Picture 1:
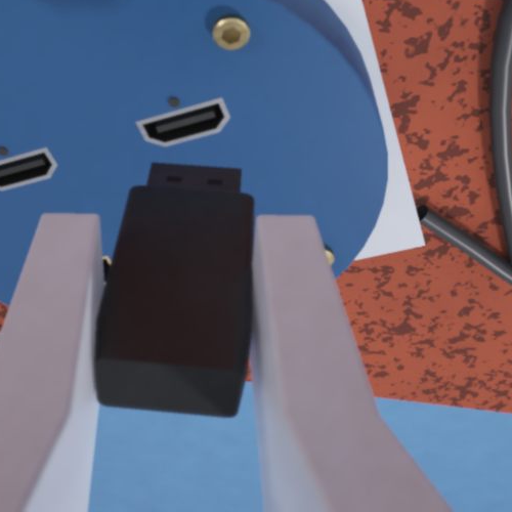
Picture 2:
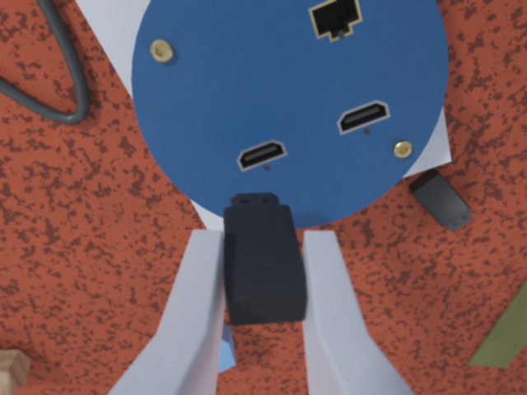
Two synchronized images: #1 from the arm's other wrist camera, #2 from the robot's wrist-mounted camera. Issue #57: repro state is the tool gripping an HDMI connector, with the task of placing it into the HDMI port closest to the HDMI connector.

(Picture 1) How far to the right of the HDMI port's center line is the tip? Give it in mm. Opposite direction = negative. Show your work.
Tip at (196, 176), HDMI port at (185, 124)
Gap along the axis ≈ 19.9 mm
Pushed straight in, it lands at (199, 101)
Its miss has a component of 13.3 px to the right
Scale that way ≈ 5.56 px/mm
Offset = 13.3 / 5.56 = 2.4 mm
Answer: +2.4
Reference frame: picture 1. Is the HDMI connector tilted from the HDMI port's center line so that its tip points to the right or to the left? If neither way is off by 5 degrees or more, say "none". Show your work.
Tip at (196, 176)
30 mm back along its center line: (176, 319)
If it were straight, that would be at (188, 334)
The difference has a component of 12.5 px to the left
At about 8.05 px/mm, that's 12.5 / 8.05 = 1.6 mm
Its back end leans asin(1.6 / 30) = 3° that way, so its tip points to the right
Answer: none
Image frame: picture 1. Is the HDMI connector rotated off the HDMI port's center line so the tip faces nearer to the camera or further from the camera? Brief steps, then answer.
Tip at (196, 176)
30 mm back along its center line: (176, 319)
If it were straight, that would be at (188, 334)
The difference has a component of 13.8 px nearer to the camera
At about 4.99 px/mm, that's 13.8 / 4.99 = 2.8 mm
Its back end leans asin(2.8 / 30) = 5° that way, so its tip points further from the camera
Answer: further
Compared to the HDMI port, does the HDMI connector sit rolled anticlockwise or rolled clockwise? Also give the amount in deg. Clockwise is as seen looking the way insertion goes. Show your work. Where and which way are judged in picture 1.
Across its tip, its midline runs from (151, 172) to (240, 179)
Matched to the HDMI port, that would run from (155, 186) to (238, 165)
So it's rolled about 22° clockwise
Answer: clockwise, 22 degrees
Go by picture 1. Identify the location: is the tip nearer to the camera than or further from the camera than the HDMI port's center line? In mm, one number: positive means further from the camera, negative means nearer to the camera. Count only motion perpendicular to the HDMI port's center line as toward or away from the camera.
-5.3
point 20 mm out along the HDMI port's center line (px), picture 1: (179, 200)
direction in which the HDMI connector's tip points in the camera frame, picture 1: [0.10, -0.55, 0.83]
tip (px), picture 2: (254, 198)
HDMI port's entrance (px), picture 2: (260, 154)
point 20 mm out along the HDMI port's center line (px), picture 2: (263, 183)
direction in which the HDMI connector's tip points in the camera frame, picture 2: [-0.09, -0.58, 0.81]
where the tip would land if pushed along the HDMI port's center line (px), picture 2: (253, 168)
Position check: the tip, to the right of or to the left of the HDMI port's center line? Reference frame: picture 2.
left
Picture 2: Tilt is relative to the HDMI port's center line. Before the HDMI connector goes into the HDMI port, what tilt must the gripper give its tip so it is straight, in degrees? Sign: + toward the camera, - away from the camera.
-6°
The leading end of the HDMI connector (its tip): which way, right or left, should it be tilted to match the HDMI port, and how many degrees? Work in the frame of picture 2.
Right, 3°
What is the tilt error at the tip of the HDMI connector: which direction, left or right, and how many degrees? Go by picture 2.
Left, 3°
